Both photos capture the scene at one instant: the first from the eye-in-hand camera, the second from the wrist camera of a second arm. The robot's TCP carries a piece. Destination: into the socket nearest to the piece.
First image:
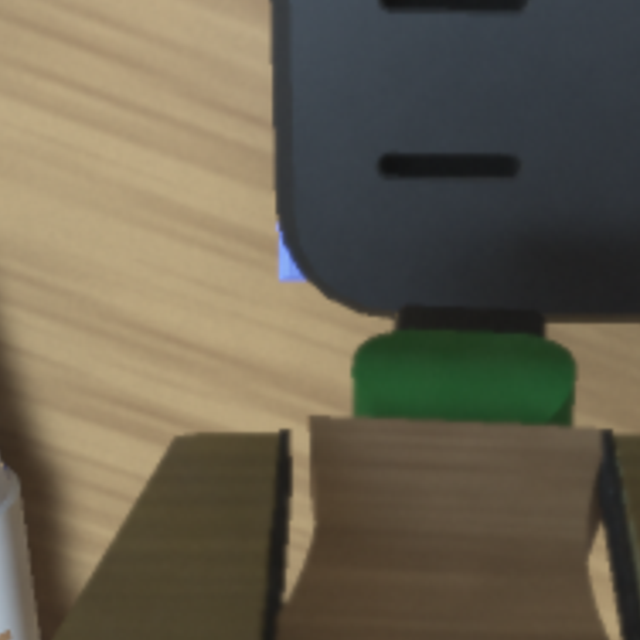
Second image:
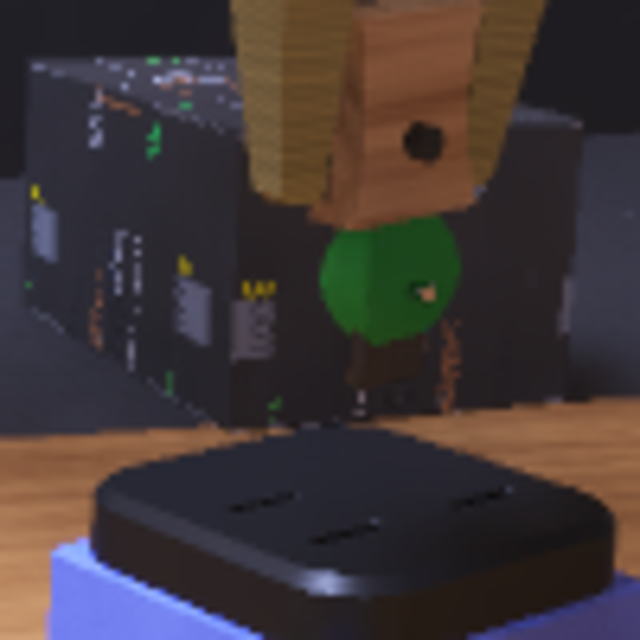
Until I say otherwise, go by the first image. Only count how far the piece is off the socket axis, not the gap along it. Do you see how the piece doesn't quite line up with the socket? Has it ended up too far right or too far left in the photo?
It's ended up too far right.
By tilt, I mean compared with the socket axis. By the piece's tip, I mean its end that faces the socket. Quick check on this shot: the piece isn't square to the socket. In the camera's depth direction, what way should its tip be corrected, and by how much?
Away from the camera, 2°
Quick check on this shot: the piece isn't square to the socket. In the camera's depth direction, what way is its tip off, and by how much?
Toward the camera, 2°
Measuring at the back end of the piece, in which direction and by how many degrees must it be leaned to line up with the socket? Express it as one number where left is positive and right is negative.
-4°
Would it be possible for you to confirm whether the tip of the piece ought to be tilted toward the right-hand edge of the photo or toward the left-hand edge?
It ought to be tilted toward the left-hand edge.
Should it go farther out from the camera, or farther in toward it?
Farther in toward the camera, 4 mm.
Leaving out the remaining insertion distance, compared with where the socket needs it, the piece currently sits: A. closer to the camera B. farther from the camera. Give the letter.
B
